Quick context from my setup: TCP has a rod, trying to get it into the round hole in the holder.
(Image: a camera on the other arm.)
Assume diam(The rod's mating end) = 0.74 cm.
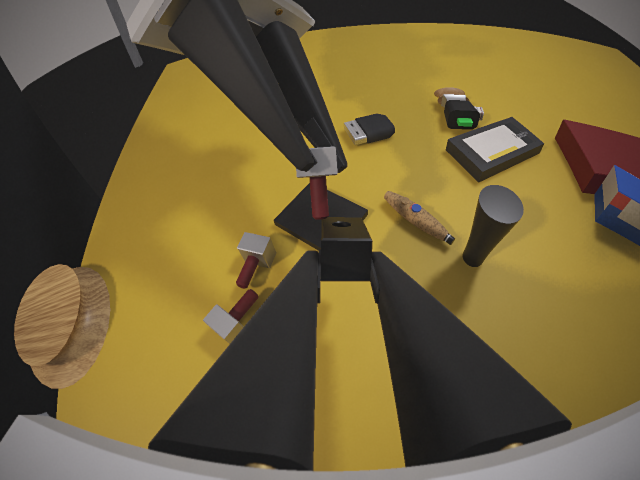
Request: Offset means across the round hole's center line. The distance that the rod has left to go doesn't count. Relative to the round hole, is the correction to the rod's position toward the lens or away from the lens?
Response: Toward the lens
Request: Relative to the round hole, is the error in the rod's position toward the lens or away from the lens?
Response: Away from the lens
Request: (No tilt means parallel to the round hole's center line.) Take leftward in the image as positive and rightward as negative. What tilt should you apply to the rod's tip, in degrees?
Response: 5.2°
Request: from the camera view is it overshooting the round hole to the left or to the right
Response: to the left
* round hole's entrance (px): [341, 224]
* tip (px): [320, 218]
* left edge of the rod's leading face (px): [315, 219]
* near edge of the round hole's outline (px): [341, 226]
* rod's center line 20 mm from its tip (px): [317, 174]
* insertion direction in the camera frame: [-0.01, 0.95, 0.31]
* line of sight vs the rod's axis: 82.7°
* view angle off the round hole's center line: 74.6°
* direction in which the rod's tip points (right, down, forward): [0.08, 0.98, 0.19]
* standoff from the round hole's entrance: 0.8 mm
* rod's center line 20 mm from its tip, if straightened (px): [321, 174]
